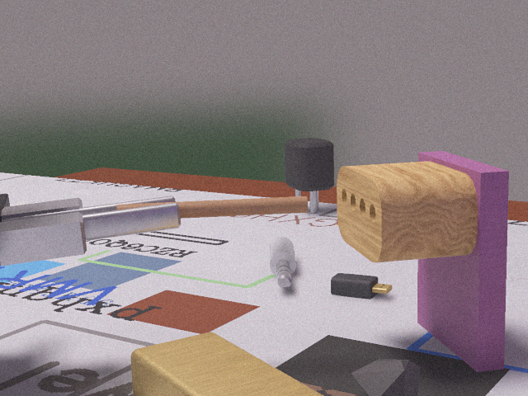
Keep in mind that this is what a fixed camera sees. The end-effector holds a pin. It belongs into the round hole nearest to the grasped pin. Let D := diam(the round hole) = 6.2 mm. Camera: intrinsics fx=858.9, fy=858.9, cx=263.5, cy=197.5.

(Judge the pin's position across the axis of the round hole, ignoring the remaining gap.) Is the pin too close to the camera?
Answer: Yes.
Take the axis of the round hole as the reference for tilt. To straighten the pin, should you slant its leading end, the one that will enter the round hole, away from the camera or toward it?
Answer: away
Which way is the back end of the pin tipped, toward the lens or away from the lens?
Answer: Away from the lens
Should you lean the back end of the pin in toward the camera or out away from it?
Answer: toward
